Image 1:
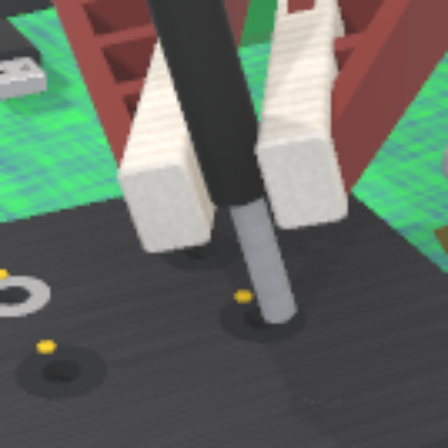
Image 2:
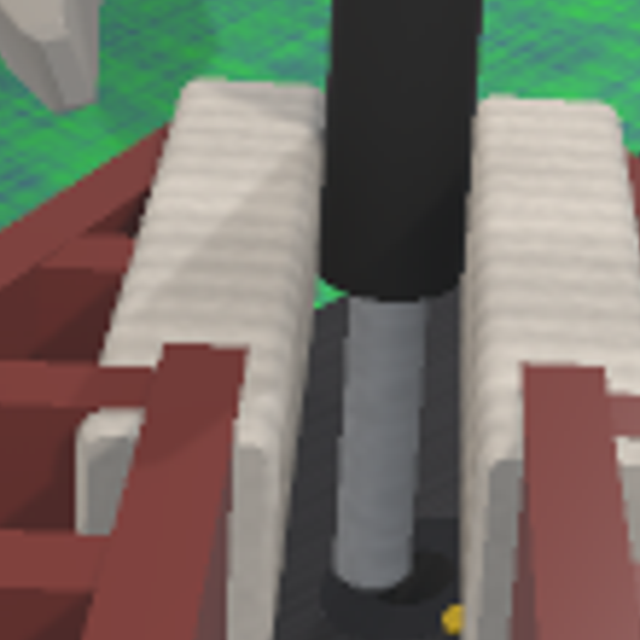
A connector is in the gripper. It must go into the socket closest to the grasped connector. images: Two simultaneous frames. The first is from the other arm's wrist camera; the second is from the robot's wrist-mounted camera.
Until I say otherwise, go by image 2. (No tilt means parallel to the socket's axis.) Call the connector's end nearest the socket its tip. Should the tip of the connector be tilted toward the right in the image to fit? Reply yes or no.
yes

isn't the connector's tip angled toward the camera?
yes

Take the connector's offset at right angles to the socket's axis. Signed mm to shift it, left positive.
-2 mm

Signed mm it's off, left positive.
2 mm

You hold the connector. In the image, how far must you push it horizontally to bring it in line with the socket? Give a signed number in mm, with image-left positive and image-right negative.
-2 mm
